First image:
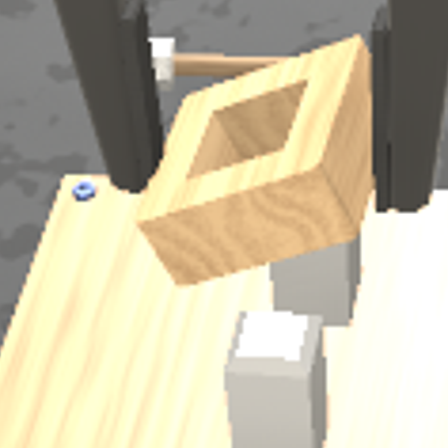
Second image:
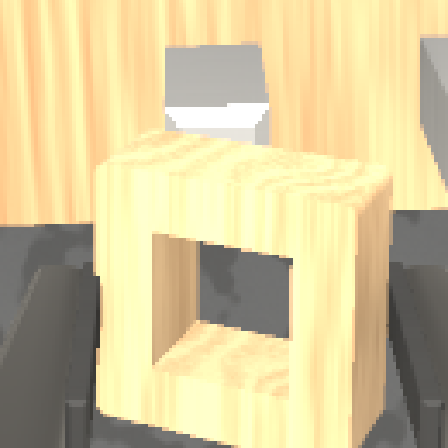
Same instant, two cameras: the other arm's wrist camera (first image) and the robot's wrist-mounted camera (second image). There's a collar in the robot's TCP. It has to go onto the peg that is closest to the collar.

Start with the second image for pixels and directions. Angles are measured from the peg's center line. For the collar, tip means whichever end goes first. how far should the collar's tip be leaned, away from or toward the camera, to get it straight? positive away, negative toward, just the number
-4°
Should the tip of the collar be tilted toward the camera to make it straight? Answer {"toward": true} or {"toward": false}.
{"toward": true}
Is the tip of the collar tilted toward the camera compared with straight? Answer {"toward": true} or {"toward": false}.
{"toward": false}
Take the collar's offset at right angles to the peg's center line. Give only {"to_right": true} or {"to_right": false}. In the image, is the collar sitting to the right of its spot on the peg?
{"to_right": true}
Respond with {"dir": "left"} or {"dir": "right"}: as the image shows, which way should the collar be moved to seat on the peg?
{"dir": "left"}
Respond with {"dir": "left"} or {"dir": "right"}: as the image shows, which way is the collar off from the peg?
{"dir": "right"}
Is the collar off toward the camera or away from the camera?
away from the camera
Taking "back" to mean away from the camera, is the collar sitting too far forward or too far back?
too far back
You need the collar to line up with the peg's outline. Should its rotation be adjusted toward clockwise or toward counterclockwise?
It should be adjusted toward counterclockwise.
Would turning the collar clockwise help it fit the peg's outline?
No.
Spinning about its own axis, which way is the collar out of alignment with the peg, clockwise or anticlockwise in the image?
It's out clockwise.
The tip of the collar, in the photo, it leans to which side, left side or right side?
right
